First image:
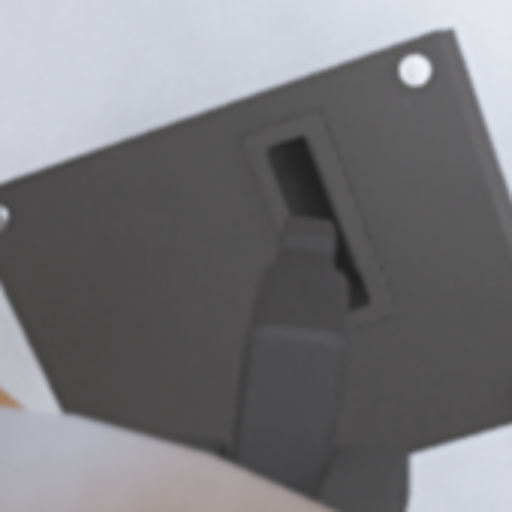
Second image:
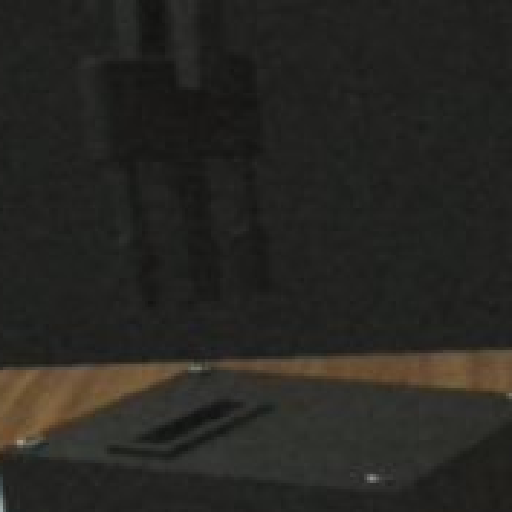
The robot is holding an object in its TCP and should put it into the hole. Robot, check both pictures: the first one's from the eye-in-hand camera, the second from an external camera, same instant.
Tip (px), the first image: [297, 306]
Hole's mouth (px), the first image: [319, 228]
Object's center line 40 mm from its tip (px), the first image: [282, 441]
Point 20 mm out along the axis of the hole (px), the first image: [292, 256]
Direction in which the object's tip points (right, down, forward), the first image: [-0.15, -0.32, 0.94]
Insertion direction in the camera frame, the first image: [0.03, -0.24, 0.97]
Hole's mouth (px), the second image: [192, 421]
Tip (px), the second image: [202, 301]
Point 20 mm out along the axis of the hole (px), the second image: [181, 328]
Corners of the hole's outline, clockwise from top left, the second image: [129, 440], [218, 400], [251, 403], [163, 444]
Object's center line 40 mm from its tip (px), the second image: [173, 106]
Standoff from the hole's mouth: 24.3 mm
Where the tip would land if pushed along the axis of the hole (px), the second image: [214, 413]
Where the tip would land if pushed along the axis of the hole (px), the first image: [328, 265]
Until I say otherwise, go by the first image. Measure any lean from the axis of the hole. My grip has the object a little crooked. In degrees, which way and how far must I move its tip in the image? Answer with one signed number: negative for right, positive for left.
-11°
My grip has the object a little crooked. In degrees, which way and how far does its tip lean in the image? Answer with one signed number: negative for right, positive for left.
11°
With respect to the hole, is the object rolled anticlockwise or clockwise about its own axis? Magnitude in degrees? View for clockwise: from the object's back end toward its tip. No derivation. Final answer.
Clockwise, 30°
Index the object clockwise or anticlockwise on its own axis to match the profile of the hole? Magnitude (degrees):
Anticlockwise, 30°
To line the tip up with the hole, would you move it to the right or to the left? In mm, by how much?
Left, 1.4 mm
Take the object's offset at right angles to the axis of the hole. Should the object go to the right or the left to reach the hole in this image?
The left
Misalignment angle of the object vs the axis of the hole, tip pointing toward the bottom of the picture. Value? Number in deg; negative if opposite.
-5
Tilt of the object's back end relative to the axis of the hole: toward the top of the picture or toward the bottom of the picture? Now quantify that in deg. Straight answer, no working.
Down, 5°
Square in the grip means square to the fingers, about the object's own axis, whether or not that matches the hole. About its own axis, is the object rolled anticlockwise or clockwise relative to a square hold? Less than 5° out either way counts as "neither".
Clockwise
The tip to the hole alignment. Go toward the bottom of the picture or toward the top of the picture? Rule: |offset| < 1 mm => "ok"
Up
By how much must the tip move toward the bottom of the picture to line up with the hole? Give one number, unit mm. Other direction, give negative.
-7.0
